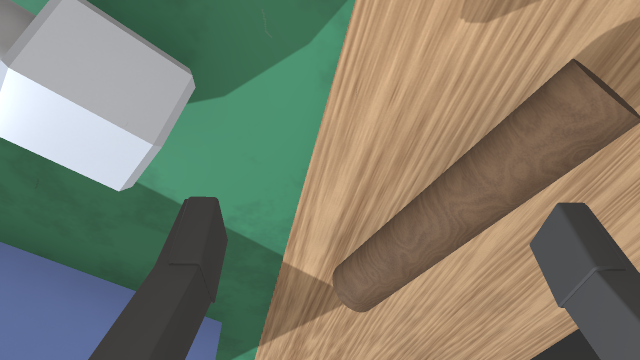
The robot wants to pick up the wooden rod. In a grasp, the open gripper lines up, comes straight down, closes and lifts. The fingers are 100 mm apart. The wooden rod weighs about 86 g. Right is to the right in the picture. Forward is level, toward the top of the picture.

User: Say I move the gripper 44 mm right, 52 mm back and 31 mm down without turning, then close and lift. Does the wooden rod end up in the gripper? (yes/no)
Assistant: no
